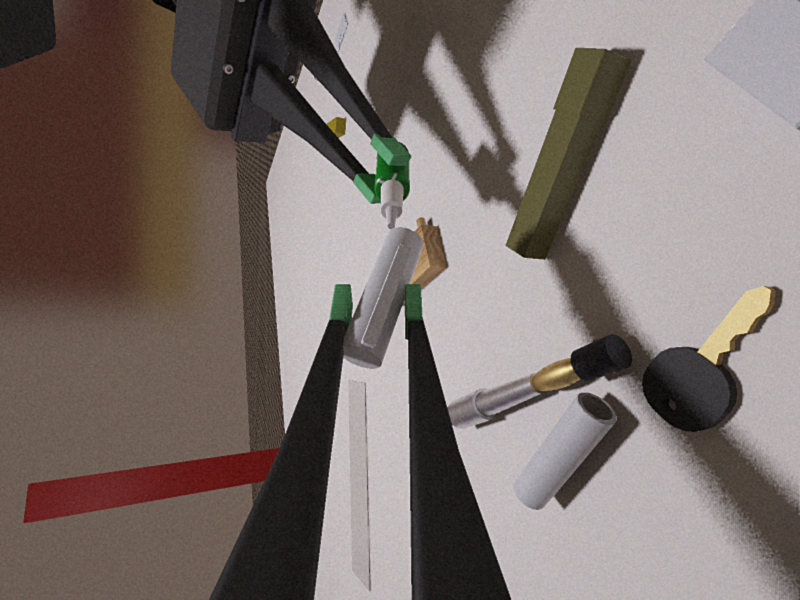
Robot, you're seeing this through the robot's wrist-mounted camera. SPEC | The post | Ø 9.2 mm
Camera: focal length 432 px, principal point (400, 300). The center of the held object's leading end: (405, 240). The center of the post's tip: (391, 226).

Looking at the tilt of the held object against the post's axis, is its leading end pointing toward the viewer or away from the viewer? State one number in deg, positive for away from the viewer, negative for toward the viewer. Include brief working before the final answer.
If it were straight, the held object would be seen about 37° from end-on
It's seen about 50° from end-on
Its back end leans 50 - 37 = 13° away from the viewer, so its leading end points toward the viewer
Final answer: -13
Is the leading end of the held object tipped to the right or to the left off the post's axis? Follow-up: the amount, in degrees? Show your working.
Leading end at (405, 240)
30 mm back along its center line: (378, 309)
If it were straight, that would be at (405, 300)
The difference has a component of 27.3 px to the left
At about 3.25 px/mm, that's 27.3 / 3.25 = 8.4 mm
Its back end leans asin(8.4 / 30) = 16° that way, so its leading end points to the right
Final answer: 16 degrees right
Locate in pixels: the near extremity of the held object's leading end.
(404, 226)
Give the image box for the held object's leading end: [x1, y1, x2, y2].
[387, 226, 423, 253]
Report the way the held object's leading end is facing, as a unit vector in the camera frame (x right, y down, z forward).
[0.28, -0.80, 0.53]
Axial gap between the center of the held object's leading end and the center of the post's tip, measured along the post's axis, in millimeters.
8.4 mm
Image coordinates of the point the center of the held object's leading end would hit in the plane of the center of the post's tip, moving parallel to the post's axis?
(405, 226)
